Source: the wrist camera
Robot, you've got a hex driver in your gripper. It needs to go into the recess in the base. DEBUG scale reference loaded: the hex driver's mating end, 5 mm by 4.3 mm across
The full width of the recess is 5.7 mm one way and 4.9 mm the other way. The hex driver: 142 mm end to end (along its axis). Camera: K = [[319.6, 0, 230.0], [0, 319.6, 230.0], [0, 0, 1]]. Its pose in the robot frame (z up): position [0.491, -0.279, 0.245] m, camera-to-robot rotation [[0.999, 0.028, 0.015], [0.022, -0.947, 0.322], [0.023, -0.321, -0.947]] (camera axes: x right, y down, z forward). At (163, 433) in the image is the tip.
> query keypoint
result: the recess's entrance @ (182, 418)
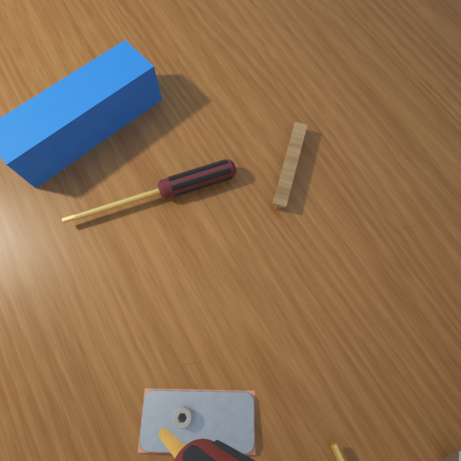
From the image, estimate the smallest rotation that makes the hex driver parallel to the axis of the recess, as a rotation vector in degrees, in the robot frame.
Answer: [3, -16, 1]
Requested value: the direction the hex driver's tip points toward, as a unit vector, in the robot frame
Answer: [-0.27, -0.12, -0.95]
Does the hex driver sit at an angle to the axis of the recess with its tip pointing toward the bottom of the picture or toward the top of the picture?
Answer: down
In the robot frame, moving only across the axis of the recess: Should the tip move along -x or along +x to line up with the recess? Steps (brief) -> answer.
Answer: Move right ≈ 2.3 mm, along [1.00, 0.02, 0.00]
Move toward the bottom of the picture ≈ 1.6 mm, along [0.02, -1.00, 0.07]
x: 2.3 × 1.0 + 1.6 × 0.02 = 2.3 mm
So: +x
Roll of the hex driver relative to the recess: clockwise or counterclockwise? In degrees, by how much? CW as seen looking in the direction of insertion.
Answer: Unclear from this view: somewhere between 15° clockwise and 16° counterclockwise. I'd look again from closer, or from another side.
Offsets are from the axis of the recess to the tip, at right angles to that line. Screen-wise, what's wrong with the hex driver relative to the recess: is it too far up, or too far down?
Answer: It's too far up on the screen.
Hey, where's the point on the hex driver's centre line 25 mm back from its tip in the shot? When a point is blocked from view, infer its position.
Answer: (170, 441)
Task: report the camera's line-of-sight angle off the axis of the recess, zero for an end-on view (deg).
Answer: 10
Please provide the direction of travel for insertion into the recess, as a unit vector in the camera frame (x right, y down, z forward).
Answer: [-0.02, 0.39, 0.92]
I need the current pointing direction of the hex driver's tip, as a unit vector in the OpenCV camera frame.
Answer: [-0.30, 0.41, 0.86]
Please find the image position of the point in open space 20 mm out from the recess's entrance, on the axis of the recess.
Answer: (178, 423)
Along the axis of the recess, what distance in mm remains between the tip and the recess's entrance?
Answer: Can't tell exactly when looking along the axis: roughly 43 to 68 mm. A look from the side would help.
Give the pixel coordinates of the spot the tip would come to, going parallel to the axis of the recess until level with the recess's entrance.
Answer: (178, 415)
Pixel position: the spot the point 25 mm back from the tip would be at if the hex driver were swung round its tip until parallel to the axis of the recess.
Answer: (153, 445)
